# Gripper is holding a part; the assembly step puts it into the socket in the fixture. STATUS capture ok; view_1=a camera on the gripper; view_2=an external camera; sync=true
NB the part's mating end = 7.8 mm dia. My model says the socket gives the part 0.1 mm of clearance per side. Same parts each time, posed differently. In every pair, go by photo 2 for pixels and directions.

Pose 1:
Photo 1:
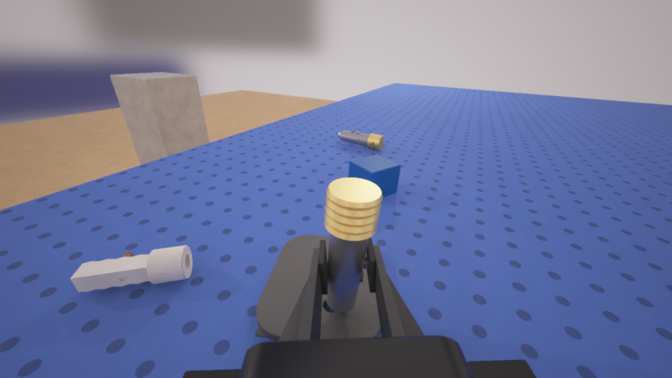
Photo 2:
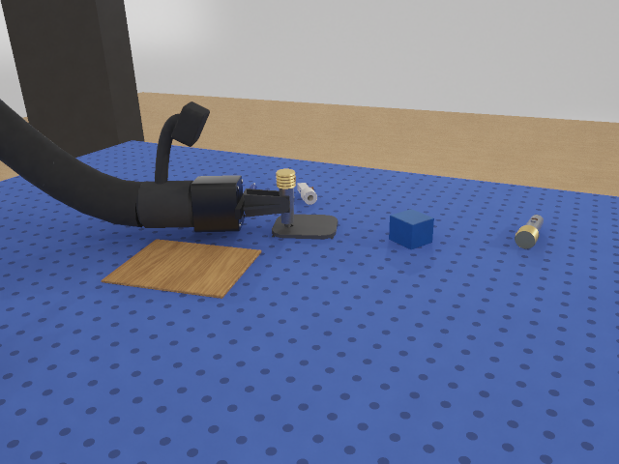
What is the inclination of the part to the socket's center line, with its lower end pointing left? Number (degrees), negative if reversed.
0.0
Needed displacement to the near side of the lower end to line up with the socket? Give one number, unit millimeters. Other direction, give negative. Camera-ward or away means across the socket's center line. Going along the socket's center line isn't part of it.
-4.1
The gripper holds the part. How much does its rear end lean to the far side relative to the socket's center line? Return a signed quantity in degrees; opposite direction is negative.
-2.7
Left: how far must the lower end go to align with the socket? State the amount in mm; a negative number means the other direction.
-2.2
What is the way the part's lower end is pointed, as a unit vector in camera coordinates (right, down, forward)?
[0.02, 0.90, 0.44]

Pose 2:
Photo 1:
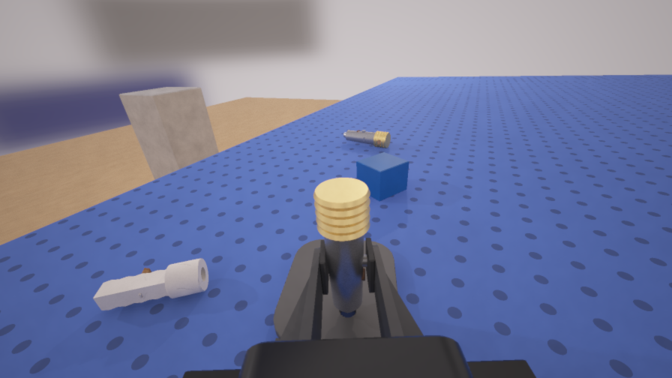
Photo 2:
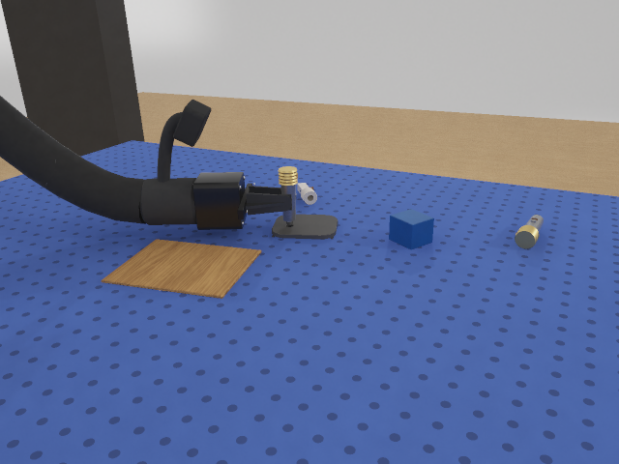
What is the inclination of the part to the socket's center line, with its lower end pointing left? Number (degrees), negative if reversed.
0.1
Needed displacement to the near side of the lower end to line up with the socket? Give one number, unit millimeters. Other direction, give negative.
-0.1
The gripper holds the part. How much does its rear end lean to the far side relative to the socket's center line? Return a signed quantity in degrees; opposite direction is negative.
0.4
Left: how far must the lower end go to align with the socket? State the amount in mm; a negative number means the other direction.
0.0
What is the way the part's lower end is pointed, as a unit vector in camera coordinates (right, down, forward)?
[0.02, 0.92, 0.39]

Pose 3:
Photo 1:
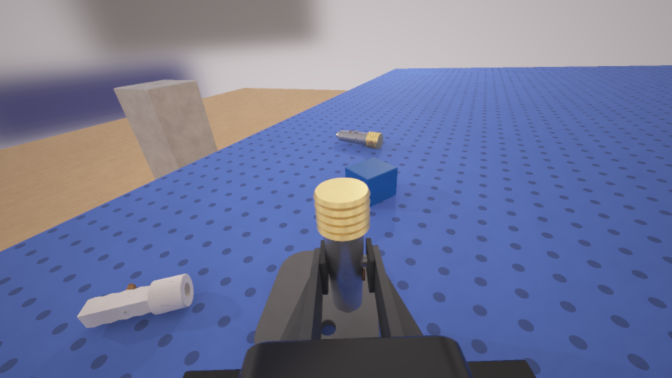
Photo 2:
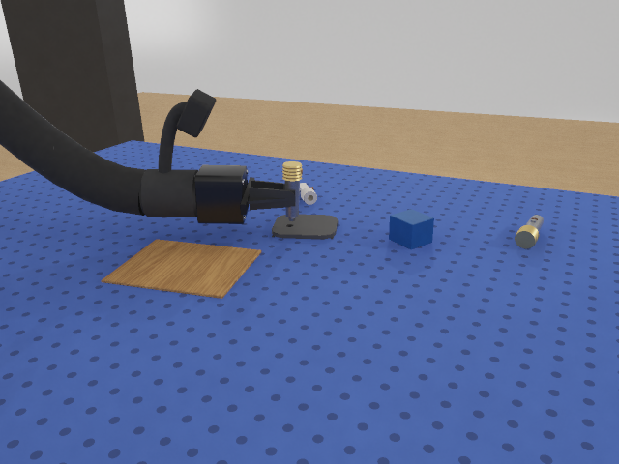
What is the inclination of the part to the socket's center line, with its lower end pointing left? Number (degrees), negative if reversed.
2.1
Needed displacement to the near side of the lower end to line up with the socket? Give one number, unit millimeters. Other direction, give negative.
-10.6
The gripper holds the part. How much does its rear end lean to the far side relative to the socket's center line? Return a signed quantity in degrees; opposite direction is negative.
-0.1
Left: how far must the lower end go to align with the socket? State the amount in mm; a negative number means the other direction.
2.9
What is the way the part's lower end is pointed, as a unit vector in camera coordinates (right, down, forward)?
[-0.01, 0.92, 0.40]

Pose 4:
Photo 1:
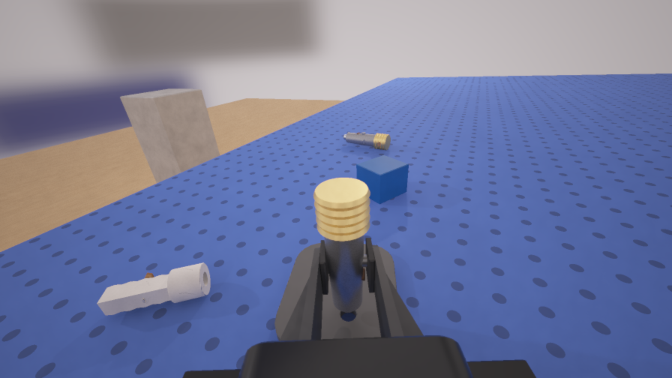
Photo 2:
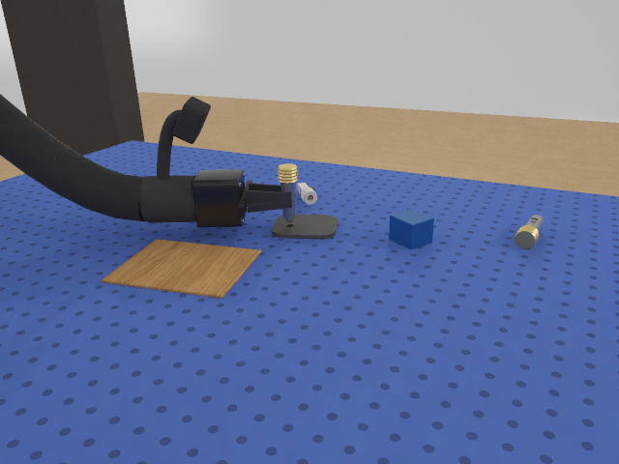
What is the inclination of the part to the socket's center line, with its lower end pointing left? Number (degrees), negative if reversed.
0.0
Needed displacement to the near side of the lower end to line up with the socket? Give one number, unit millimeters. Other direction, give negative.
0.0
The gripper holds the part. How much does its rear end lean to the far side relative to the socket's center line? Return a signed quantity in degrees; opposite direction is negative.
0.0
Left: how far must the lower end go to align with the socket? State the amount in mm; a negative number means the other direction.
0.0
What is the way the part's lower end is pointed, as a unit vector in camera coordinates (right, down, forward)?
[0.02, 0.92, 0.40]

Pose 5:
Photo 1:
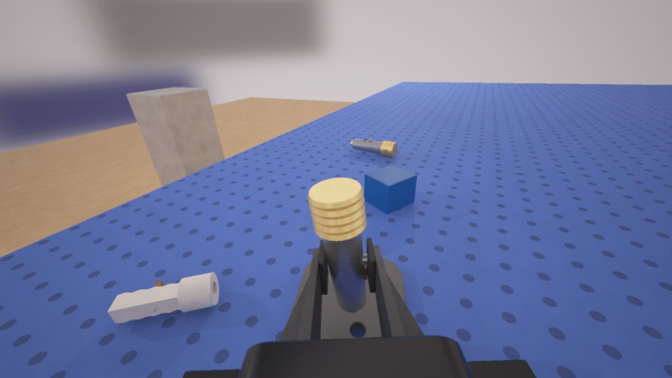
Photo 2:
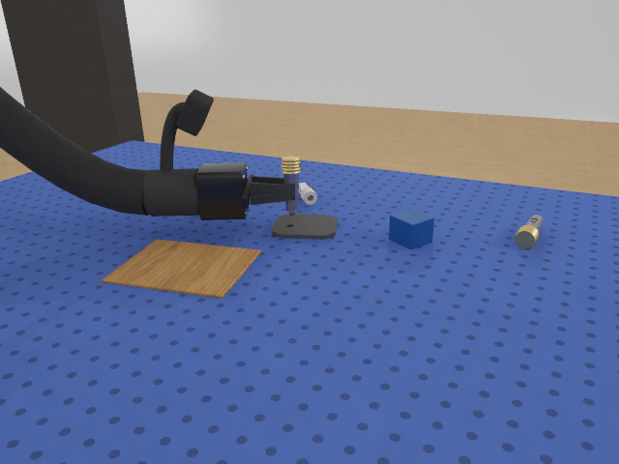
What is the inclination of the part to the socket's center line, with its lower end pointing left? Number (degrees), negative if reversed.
0.5
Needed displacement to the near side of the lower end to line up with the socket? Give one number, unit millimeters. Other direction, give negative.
1.9
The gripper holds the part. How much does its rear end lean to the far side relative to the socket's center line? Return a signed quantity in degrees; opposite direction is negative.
5.5
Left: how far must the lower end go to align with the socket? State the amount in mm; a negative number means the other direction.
3.4
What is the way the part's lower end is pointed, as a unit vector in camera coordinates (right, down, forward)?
[0.02, 0.95, 0.31]
